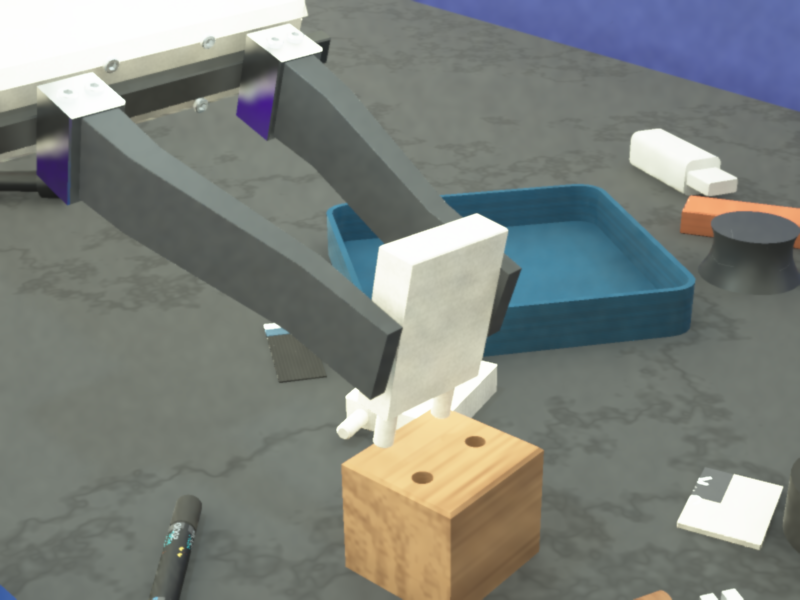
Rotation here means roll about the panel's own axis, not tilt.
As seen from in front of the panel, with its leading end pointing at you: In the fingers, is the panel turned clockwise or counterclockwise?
clockwise

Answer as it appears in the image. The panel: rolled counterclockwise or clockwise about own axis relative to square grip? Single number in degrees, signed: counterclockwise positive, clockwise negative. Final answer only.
1.6

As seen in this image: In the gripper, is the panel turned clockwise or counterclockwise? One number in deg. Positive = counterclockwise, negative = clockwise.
1.6
